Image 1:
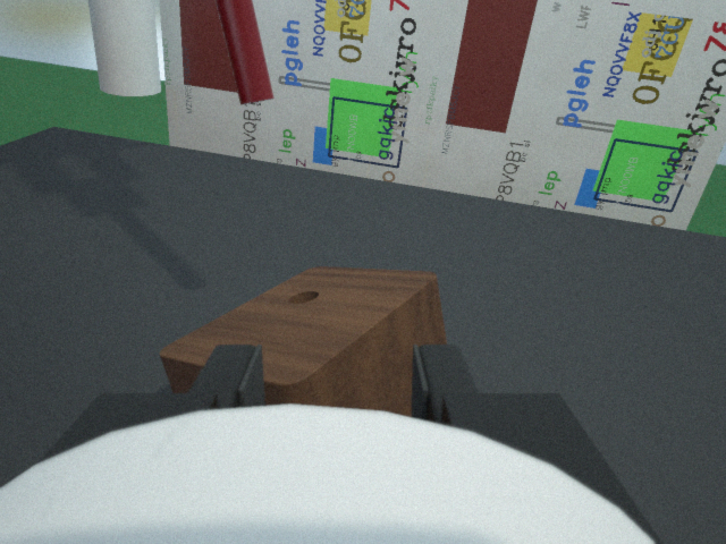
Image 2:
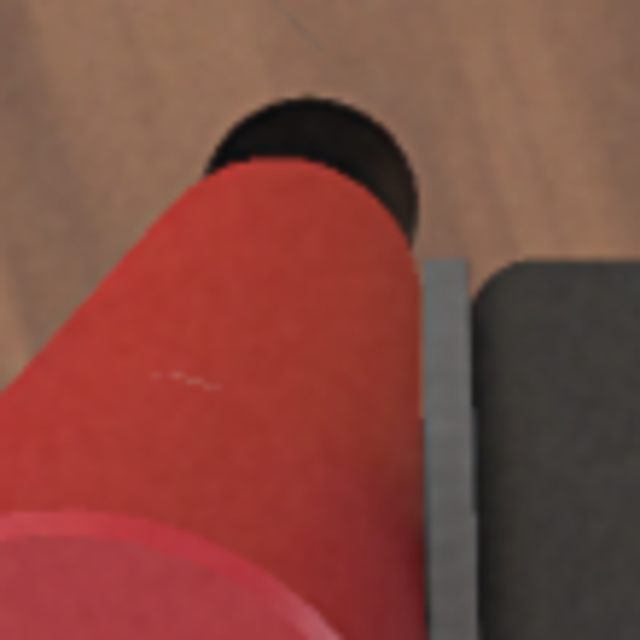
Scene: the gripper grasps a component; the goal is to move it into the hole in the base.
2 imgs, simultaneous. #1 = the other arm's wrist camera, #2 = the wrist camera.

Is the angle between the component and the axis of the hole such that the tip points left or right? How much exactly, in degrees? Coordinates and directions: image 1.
0 degrees
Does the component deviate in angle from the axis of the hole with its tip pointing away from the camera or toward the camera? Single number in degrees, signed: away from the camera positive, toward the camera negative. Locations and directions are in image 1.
0
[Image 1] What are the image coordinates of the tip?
x=257, y=101
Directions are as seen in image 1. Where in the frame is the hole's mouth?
x=303, y=297
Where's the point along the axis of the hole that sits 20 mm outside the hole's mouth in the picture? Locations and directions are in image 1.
x=291, y=247
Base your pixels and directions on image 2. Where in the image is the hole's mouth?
x=308, y=208
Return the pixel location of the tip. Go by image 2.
x=276, y=304
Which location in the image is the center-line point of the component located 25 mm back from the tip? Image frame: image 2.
x=258, y=353
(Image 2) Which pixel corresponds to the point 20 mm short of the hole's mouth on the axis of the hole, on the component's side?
x=301, y=230
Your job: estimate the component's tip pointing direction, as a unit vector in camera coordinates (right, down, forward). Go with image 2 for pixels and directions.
[0.00, 0.09, 1.00]
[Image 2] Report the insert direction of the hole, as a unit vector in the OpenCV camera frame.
[0.00, 0.08, 1.00]
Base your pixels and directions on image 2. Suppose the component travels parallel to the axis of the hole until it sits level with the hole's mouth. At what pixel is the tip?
x=307, y=209
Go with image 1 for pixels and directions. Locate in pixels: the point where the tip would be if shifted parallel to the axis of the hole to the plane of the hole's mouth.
x=303, y=297
